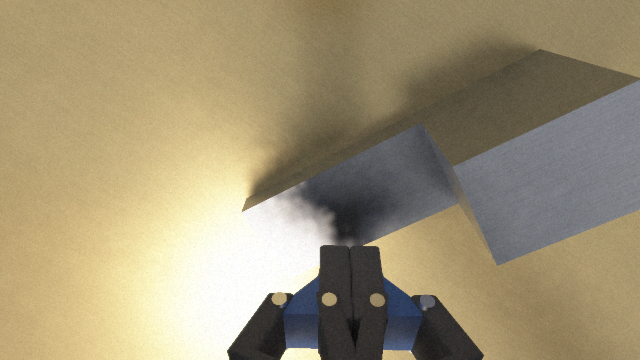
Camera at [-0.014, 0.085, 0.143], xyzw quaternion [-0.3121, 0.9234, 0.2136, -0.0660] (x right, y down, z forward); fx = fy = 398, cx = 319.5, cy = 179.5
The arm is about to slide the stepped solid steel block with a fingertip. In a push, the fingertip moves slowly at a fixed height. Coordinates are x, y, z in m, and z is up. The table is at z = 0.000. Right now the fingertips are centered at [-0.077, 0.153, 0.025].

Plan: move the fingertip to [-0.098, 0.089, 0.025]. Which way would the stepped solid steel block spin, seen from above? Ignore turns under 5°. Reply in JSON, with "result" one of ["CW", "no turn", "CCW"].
{"result": "CCW"}

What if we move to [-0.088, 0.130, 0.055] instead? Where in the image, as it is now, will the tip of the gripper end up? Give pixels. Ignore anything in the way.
[433, 300]

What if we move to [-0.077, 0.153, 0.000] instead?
[344, 229]

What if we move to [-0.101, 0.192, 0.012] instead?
[333, 329]

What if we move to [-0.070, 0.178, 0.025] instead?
[292, 297]
